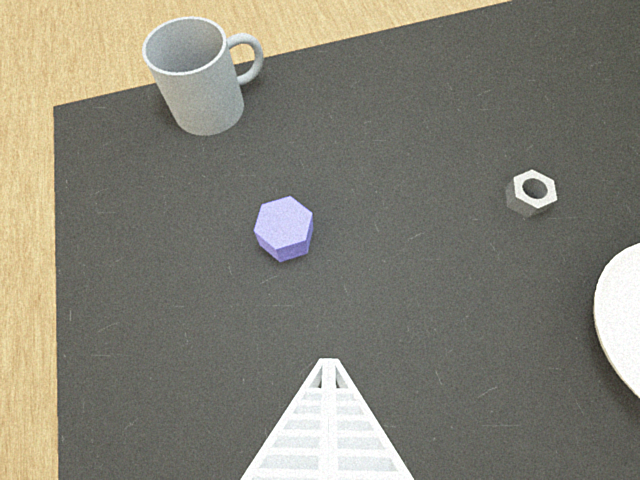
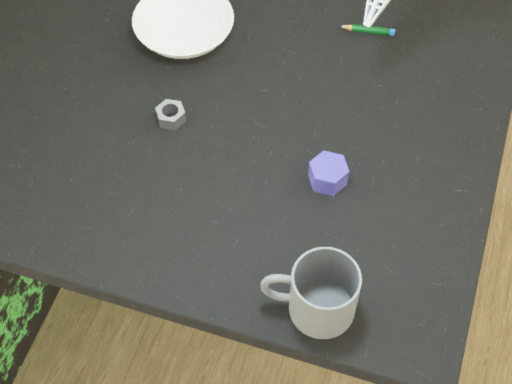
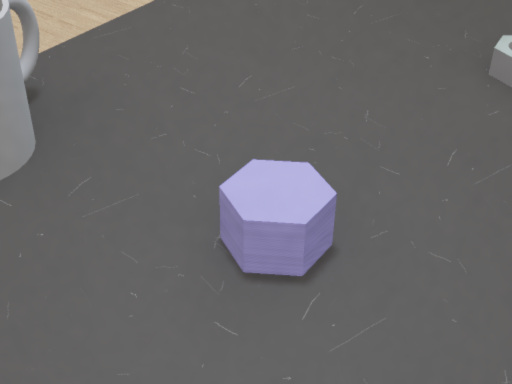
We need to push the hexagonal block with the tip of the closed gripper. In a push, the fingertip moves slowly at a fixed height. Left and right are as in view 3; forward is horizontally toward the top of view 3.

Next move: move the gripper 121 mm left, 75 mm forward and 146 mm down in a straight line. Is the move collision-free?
No.
